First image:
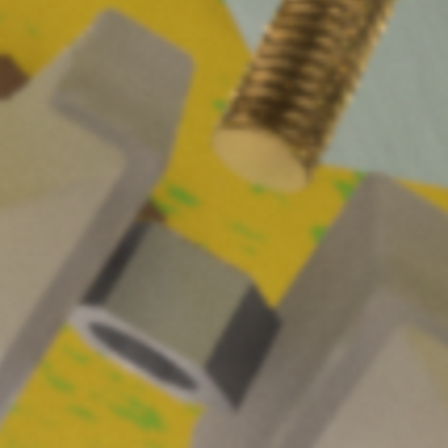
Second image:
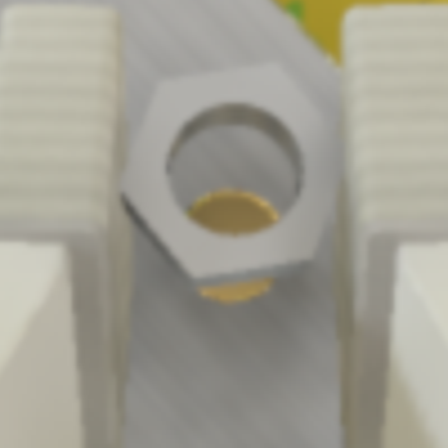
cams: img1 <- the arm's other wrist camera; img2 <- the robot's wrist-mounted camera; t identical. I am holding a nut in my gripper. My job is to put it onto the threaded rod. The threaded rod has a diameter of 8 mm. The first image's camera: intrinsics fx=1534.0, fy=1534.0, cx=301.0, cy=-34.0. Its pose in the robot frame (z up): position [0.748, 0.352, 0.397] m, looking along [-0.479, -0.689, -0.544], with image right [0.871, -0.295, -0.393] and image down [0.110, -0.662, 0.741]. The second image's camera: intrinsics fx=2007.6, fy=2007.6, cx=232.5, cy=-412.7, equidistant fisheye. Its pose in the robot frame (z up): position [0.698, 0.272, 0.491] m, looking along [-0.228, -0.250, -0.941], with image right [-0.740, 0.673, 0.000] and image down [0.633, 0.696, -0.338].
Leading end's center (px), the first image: [193, 270]
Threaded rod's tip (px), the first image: [259, 160]
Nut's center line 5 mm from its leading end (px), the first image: [156, 333]
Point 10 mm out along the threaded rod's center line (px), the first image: [197, 283]
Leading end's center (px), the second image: [231, 187]
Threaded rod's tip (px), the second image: [230, 245]
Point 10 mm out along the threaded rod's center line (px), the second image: [230, 243]
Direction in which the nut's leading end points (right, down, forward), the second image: [-0.04, 0.45, 0.89]
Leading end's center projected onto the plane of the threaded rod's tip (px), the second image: [231, 192]
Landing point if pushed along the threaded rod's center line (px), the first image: [241, 177]
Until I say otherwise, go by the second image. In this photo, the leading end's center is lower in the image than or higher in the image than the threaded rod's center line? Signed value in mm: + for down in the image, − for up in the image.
-3.7
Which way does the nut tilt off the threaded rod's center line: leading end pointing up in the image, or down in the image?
Down
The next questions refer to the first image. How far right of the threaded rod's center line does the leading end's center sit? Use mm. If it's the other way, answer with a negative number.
-0.6
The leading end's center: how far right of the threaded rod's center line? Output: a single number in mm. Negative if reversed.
-0.6
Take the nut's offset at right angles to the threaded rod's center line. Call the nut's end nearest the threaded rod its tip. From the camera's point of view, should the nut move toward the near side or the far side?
Toward the near side.
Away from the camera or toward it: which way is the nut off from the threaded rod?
away
